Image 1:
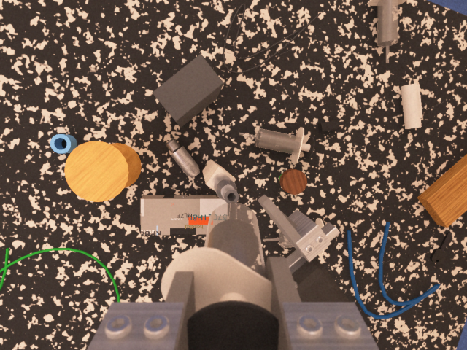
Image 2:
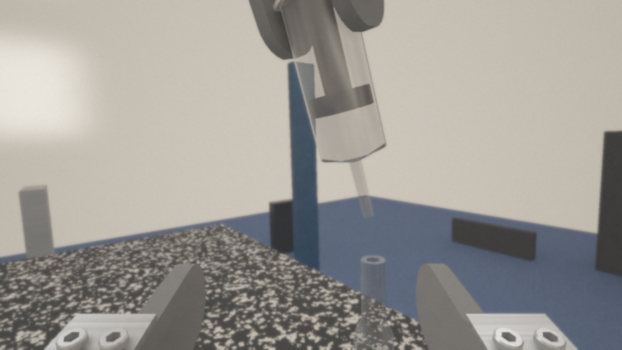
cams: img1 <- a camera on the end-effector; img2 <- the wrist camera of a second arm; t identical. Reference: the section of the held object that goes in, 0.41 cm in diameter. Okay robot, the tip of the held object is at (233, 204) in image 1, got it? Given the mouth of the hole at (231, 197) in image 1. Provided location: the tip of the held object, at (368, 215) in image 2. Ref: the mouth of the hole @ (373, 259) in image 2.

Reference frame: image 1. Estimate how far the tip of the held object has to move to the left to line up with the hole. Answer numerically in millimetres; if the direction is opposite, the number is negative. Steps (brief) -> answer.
Tip at (233, 204), hole at (231, 197)
Gap along the axis ≈ 15.8 mm
Pushed straight in, it lands at (229, 199)
Its miss has a component of 1.7 px to the left
Scale that way ≈ 1.75 px/mm
Offset = 1.7 / 1.75 = 1.0 mm
Final answer: -1.0
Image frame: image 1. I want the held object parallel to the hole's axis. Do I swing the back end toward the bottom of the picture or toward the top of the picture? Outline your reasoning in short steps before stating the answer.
Tip at (233, 204)
50 mm back along its center line: (233, 260)
If it were straight, that would be at (249, 231)
The difference has a component of 30.2 px toward the bottom of the picture
At about 2.7 px/mm, that's 30.2 / 2.7 = 11.2 mm
Its back end leans asin(11.2 / 50) = 13° that way, so its tip points toward the top of the picture
Final answer: Up
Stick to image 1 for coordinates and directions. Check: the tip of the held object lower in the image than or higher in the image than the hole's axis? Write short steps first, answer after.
Tip at (233, 204), hole at (231, 197)
Gap along the axis ≈ 15.8 mm
Pushed straight in, it lands at (229, 199)
Its miss has a component of 2.0 px toward the bottom of the picture
Scale that way ≈ 1.74 px/mm
Offset = 2.0 / 1.74 = 1.1 mm
Final answer: Lower
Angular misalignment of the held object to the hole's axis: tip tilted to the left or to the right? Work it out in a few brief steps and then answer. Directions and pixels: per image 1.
Tip at (233, 204)
50 mm back along its center line: (233, 260)
If it were straight, that would be at (249, 231)
The difference has a component of 16.1 px to the left
At about 2.75 px/mm, that's 16.1 / 2.75 = 5.9 mm
Its back end leans asin(5.9 / 50) = 7° that way, so its tip points to the right
Final answer: Right
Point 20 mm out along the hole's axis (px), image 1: (236, 203)
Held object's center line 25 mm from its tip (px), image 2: (351, 145)
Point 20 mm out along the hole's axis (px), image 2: (372, 203)
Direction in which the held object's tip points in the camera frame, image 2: [0.26, 0.94, 0.20]
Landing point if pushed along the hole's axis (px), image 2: (369, 260)
